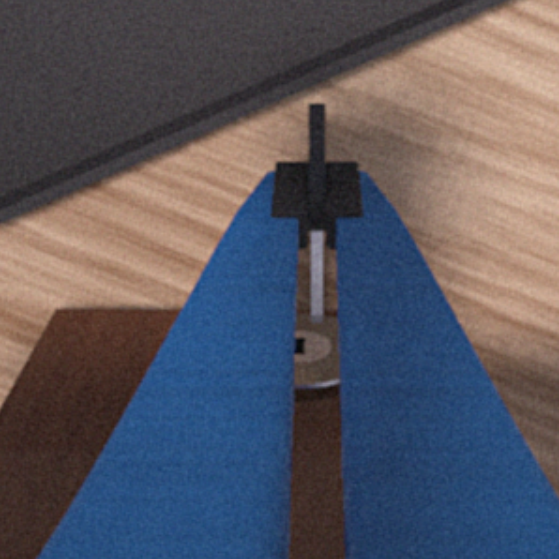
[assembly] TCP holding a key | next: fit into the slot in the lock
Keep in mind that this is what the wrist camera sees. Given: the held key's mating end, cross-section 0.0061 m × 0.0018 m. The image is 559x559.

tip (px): (317, 319)
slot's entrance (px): (299, 346)
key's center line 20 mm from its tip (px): (317, 220)
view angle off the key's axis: 56.1°
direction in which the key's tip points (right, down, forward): [0.00, 0.95, 0.31]
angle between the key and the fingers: 90.0°
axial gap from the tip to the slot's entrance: 10.6 mm
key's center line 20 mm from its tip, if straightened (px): (317, 214)
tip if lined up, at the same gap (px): (299, 295)
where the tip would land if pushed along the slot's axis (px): (316, 373)
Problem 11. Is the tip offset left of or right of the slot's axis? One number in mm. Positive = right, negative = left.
3.2
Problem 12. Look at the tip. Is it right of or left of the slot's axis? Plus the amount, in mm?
right, 3.2 mm
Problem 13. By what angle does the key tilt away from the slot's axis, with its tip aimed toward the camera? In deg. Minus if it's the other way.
-7.1
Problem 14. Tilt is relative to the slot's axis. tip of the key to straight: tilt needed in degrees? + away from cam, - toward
-7.1°
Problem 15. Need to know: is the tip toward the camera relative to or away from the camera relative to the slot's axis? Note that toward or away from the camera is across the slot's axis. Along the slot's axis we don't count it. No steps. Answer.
toward
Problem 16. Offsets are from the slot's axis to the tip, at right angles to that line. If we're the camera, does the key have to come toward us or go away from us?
away from us
